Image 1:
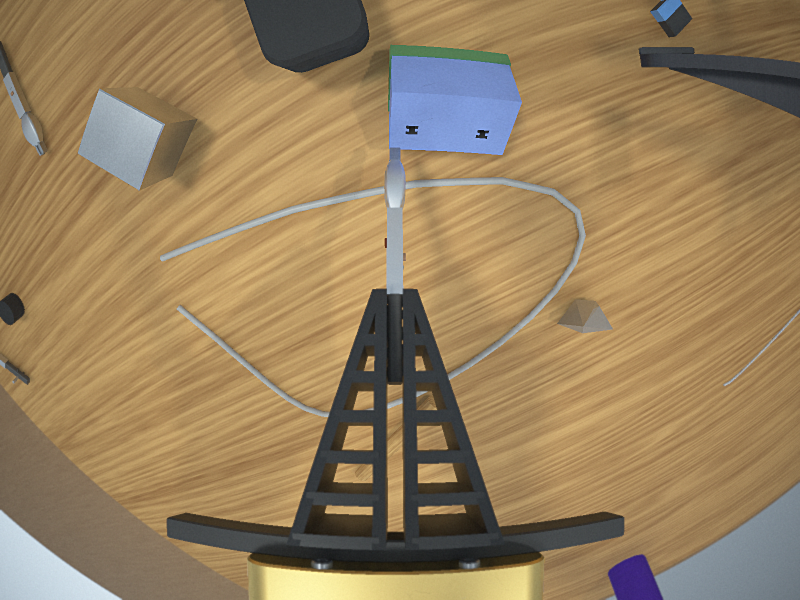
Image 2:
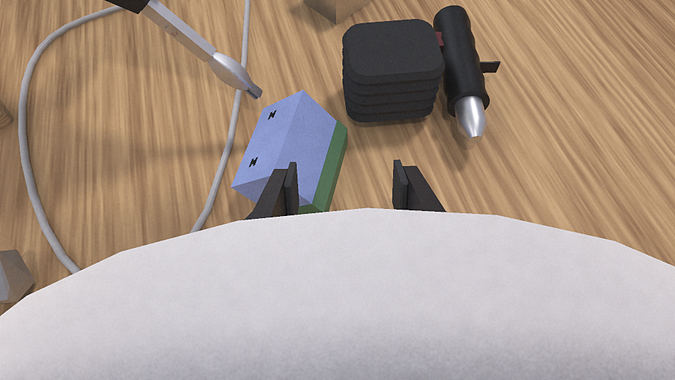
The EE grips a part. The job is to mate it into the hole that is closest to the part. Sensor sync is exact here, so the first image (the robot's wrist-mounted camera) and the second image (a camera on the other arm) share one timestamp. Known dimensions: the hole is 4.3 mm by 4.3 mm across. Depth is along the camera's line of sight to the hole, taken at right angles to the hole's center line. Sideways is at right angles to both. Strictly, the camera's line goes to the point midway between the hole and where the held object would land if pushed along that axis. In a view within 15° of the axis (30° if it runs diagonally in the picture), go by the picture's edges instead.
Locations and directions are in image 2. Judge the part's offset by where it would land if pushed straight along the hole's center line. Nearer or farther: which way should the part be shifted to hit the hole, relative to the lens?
Nearer
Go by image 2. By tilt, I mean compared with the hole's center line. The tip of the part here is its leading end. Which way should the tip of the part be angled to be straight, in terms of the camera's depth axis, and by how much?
Away from the camera, 2°
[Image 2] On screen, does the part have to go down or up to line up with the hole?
Down
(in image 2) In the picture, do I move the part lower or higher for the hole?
Move it lower in the picture.
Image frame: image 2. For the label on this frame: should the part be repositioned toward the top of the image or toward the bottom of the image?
Bottom
